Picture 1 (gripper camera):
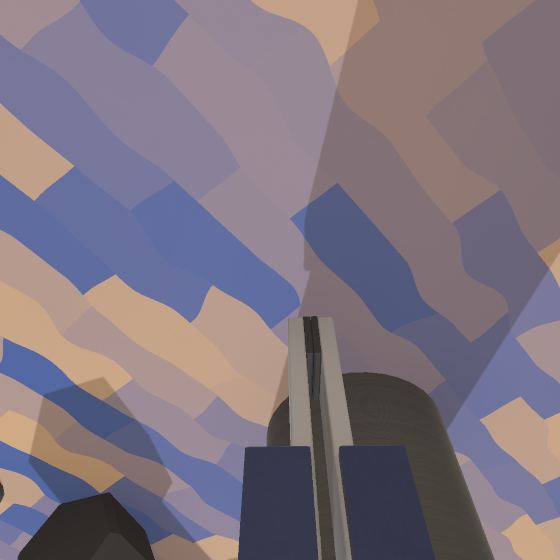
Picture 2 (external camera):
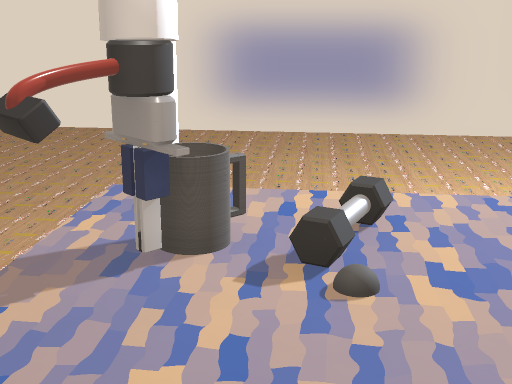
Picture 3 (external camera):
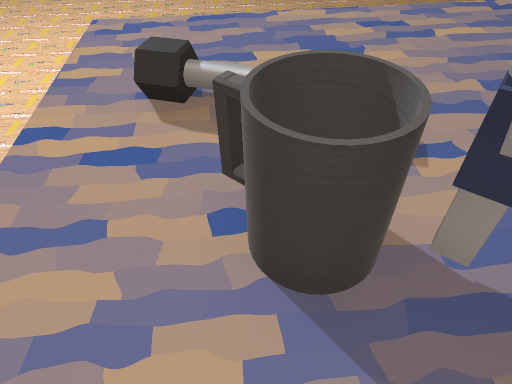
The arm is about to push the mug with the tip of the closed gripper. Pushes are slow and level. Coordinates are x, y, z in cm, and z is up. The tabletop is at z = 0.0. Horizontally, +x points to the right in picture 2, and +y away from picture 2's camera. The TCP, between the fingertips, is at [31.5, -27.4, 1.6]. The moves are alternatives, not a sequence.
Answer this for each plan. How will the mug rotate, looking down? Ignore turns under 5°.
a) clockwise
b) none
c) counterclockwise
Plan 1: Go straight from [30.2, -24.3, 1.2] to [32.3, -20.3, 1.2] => a
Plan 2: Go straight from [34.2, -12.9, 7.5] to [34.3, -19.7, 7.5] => c
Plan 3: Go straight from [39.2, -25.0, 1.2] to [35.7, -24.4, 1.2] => a
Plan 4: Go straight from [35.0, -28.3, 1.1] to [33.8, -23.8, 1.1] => a
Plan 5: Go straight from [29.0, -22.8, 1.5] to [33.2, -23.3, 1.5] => c
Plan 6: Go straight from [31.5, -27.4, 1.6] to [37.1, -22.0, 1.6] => c
